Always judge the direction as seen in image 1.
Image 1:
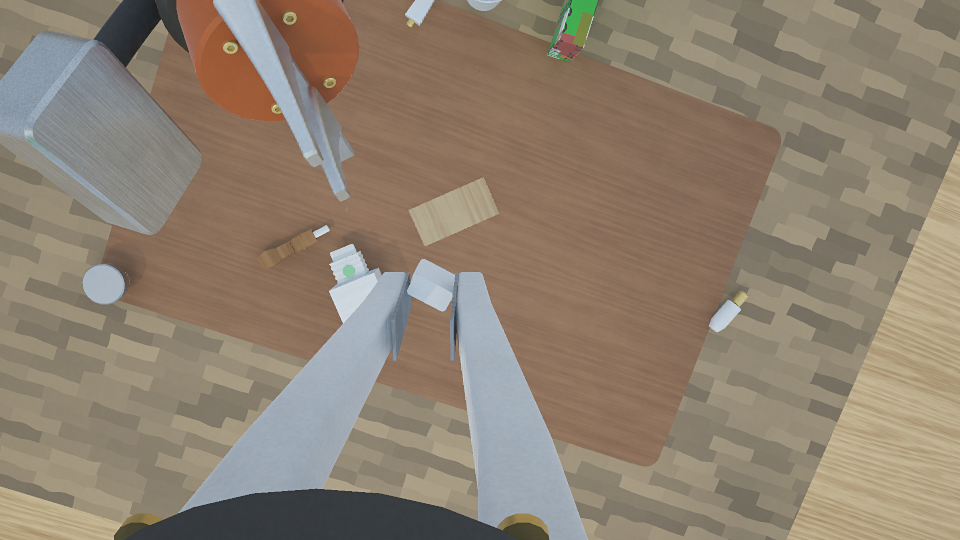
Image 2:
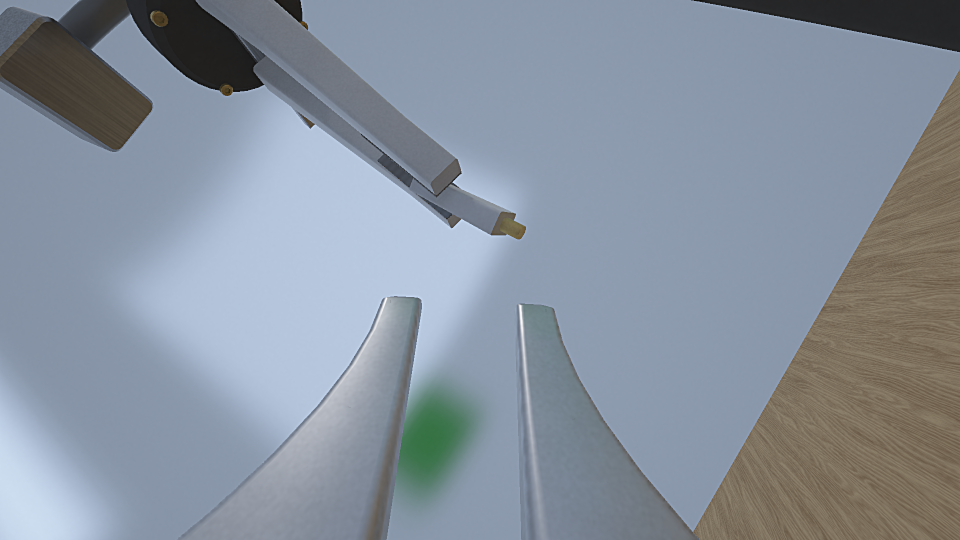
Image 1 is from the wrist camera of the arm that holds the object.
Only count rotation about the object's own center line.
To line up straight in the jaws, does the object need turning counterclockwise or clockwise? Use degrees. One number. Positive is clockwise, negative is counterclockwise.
-28
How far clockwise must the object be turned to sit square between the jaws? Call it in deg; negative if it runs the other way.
-28
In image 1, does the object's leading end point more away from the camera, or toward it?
Away
